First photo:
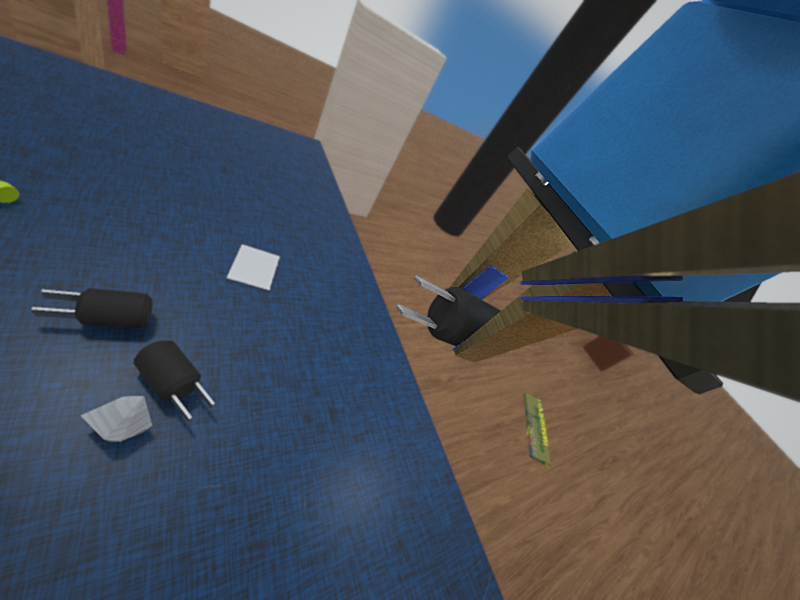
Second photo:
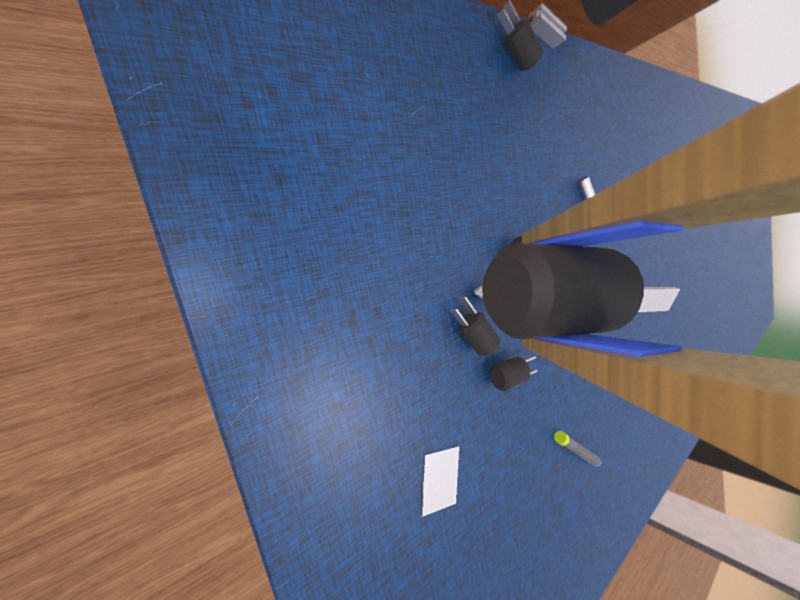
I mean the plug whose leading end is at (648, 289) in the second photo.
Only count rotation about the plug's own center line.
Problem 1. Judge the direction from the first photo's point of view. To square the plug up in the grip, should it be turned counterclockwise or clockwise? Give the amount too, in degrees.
24° clockwise
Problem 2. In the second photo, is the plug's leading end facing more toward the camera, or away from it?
Away
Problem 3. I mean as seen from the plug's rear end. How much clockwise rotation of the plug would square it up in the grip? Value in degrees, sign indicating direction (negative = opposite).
-24
